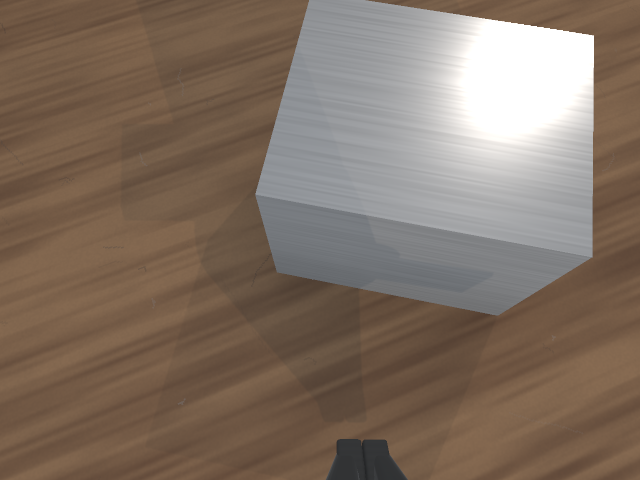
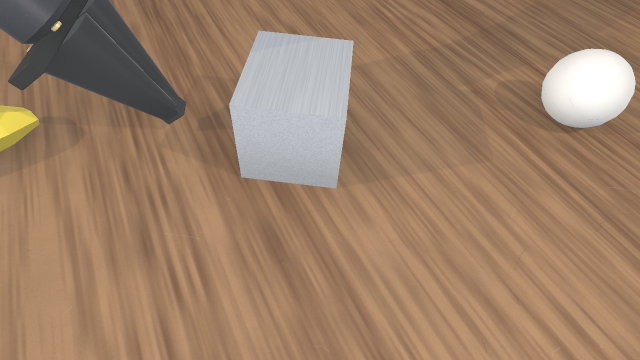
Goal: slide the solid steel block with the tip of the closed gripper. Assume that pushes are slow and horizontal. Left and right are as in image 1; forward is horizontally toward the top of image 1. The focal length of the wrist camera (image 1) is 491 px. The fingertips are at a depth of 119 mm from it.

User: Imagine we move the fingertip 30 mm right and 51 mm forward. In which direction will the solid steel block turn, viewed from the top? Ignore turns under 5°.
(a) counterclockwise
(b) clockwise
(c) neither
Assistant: a

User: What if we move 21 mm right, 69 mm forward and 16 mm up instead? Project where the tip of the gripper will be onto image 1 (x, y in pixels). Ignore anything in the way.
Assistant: [437, 177]

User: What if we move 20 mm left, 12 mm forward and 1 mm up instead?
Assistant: [278, 410]
